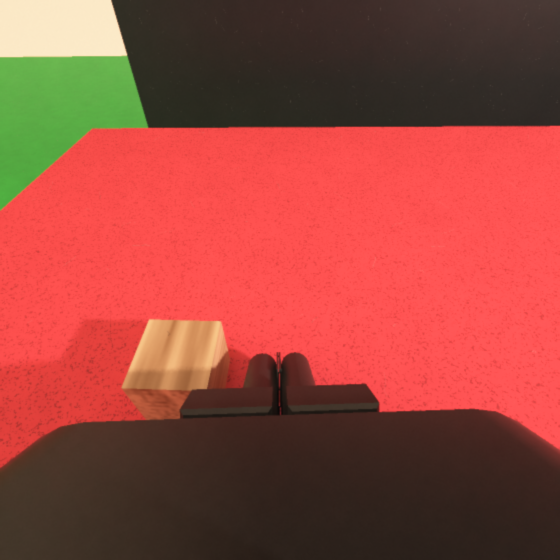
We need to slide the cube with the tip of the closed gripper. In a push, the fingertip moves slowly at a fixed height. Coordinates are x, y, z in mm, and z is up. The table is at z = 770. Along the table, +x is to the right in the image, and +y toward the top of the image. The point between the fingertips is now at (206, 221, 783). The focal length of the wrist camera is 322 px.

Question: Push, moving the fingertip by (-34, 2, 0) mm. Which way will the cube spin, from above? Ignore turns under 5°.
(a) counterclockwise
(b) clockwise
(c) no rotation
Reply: c
